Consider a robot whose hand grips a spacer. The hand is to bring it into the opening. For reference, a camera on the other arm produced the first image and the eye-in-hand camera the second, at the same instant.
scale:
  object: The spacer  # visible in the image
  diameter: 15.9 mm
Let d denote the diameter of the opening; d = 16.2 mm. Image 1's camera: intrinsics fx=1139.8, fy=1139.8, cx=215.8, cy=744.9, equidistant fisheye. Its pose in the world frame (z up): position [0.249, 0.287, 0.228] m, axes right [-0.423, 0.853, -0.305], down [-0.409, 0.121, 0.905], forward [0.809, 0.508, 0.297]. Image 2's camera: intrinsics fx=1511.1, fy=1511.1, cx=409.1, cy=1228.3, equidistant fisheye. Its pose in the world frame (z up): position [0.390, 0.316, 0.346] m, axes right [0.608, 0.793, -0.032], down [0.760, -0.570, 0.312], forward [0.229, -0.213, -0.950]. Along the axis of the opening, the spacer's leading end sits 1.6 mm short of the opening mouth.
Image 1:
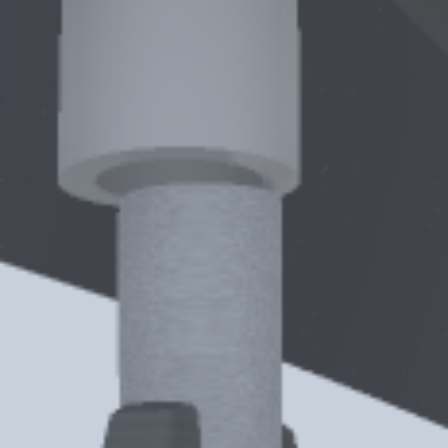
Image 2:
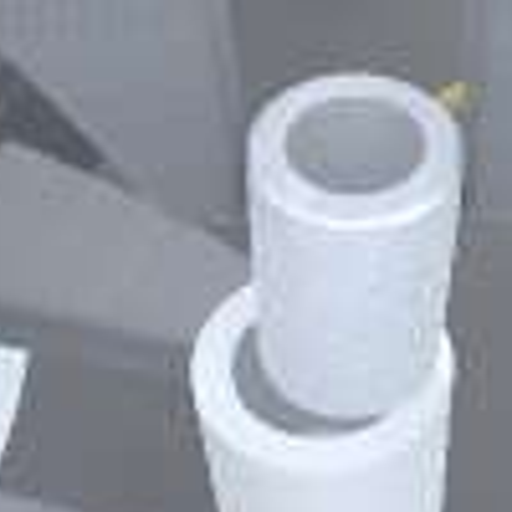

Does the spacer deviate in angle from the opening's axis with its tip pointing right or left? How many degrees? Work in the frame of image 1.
left, 0.1°

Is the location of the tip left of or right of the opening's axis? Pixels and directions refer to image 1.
right

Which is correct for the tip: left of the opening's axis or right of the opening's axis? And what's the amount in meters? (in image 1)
right, 0.0021 m

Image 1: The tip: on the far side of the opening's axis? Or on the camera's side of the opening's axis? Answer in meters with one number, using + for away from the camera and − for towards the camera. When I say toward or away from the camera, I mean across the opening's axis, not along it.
0.0017

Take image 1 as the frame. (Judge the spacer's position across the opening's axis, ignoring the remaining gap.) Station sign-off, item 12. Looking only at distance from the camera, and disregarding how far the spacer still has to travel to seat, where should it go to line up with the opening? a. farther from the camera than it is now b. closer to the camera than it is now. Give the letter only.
b
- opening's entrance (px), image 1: (178, 181)
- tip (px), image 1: (200, 201)
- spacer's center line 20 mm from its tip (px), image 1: (200, 399)
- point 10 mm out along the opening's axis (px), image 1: (178, 279)
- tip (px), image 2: (349, 344)
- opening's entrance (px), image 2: (321, 364)
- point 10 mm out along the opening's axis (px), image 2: (318, 302)
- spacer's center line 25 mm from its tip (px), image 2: (354, 174)
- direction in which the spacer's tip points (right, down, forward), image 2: [-0.05, -0.01, 1.00]
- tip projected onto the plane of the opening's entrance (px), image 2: (349, 354)
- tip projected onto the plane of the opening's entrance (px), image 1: (200, 186)

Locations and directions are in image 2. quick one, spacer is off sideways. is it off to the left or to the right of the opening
to the right

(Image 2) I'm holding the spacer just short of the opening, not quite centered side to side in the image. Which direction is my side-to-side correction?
Leftward.
